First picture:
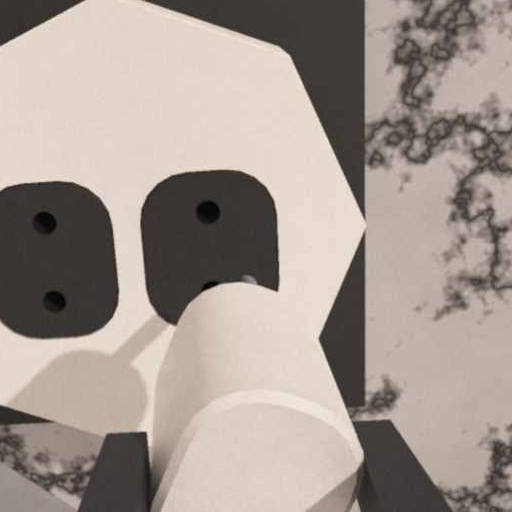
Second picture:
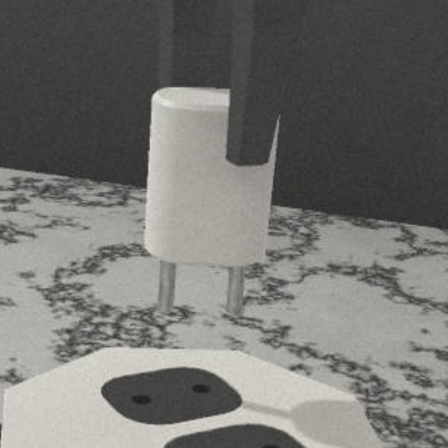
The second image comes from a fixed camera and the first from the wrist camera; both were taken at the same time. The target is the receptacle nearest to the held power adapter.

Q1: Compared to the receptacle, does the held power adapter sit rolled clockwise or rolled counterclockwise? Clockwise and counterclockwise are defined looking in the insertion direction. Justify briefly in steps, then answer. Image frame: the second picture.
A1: Across its tip, its midline runs from (157,310) to (240,313)
Matched to the receptacle, that would run from (162,317) to (235,307)
So it's rolled about 25° clockwise
Final answer: Clockwise
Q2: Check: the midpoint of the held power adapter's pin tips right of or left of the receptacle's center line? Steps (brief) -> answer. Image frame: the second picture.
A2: Tip at (199,312), receptacle at (172,394)
Gap along the axis ≈ 22.9 mm
Pushed straight in, it lands at (192,386)
Its miss has a component of 19.6 px right
Scale that way ≈ 3.55 px/mm
Offset = 19.6 / 3.55 = 5.5 mm
Final answer: Right
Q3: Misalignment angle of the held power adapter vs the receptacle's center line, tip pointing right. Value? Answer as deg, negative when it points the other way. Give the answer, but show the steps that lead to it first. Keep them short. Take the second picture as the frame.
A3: Tip at (199,312)
50 mm back along its center line: (213,133)
If it were straight, that would be at (216,134)
The difference has a component of 2.7 px left
At about 3.88 px/mm, that's 2.7 / 3.88 = 0.7 mm
Its back end leans asin(0.7 / 50) = 1° that way, so its tip points right
Final answer: 1
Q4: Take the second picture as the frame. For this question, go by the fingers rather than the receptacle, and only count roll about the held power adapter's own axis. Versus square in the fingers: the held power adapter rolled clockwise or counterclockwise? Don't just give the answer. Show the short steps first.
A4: Across its tip, its midline runs from (157,310) to (240,313)
Square in the fingers, that would run from (162,317) to (235,307)
So it's rolled about 25° clockwise
Final answer: Clockwise
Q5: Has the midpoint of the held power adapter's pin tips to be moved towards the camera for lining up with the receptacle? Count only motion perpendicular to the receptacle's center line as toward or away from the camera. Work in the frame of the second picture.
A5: Yes
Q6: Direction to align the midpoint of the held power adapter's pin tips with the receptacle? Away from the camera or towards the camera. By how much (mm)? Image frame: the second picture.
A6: Towards, 6.3 mm
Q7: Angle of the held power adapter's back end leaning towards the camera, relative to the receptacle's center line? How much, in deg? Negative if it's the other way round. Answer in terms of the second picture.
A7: -1
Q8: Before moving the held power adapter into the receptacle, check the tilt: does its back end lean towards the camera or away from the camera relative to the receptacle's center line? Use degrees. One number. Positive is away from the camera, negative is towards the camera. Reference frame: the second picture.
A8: 1
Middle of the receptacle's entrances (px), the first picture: (210,252)
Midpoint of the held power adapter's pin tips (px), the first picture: (228,326)
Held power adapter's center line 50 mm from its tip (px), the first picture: (249,464)
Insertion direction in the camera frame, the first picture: [0.04, -0.31, 0.95]
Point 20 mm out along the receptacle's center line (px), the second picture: (177,329)
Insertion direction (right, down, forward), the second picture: [-0.08, 0.91, 0.40]
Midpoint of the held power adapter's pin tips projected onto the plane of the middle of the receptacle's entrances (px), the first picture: (223,285)
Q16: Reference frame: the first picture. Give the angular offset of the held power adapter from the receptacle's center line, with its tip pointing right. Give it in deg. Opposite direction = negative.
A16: -1
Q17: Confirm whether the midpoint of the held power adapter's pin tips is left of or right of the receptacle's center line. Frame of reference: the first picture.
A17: Right
